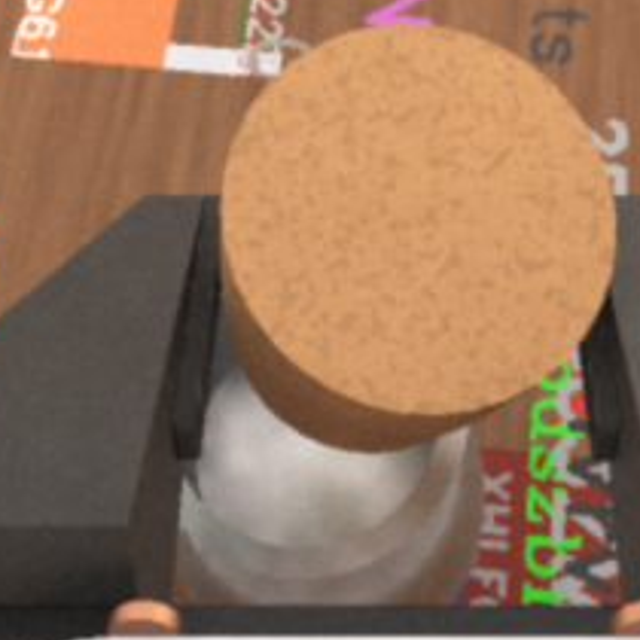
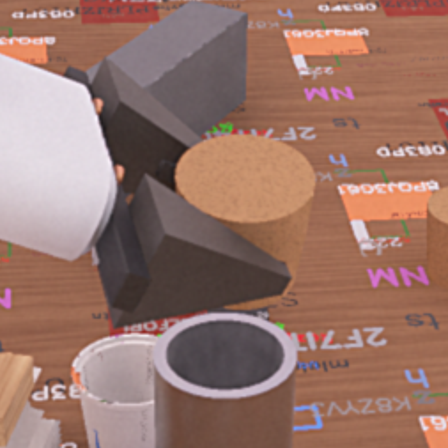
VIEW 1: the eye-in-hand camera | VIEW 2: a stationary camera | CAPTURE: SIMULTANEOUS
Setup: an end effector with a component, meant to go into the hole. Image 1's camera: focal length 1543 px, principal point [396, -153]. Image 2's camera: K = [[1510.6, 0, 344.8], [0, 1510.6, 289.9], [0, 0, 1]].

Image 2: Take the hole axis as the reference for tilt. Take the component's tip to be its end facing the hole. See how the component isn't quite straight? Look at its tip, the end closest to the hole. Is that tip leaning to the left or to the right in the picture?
Left
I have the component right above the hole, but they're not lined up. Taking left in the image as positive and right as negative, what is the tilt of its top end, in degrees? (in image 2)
-2°
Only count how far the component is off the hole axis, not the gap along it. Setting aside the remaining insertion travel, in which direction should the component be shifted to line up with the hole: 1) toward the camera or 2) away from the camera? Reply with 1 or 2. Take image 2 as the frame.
2
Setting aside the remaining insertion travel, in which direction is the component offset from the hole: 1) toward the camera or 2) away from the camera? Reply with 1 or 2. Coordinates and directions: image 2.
1
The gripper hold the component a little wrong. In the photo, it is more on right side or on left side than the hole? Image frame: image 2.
Right side
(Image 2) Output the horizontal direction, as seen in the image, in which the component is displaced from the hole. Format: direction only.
right
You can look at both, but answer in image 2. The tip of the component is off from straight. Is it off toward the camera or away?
away
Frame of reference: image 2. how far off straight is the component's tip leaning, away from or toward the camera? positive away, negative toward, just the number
+9°
